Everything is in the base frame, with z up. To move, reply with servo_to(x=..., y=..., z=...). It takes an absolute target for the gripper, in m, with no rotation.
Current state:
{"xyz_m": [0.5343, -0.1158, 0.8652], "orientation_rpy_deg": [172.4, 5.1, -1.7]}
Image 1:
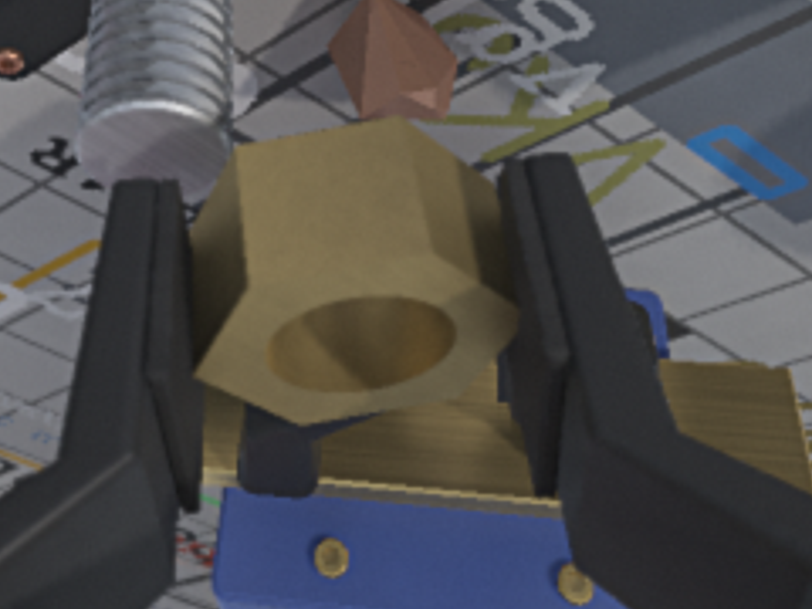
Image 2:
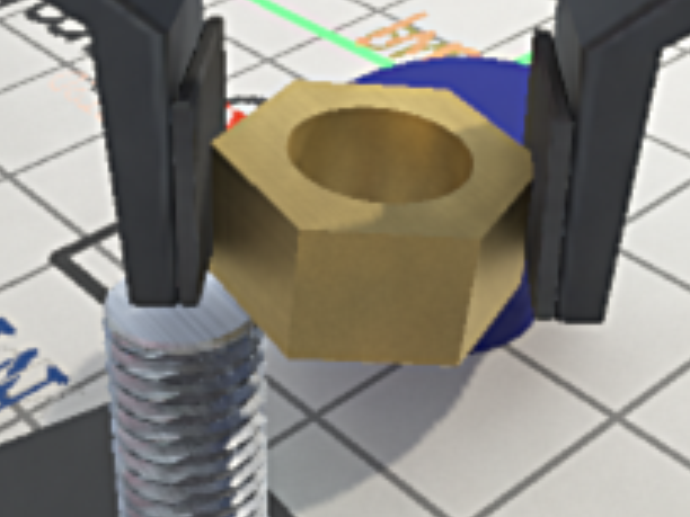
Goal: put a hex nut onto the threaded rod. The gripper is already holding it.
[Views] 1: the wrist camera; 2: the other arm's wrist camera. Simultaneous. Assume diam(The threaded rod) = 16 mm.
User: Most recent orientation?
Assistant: [172.4, 5.1, -1.7]
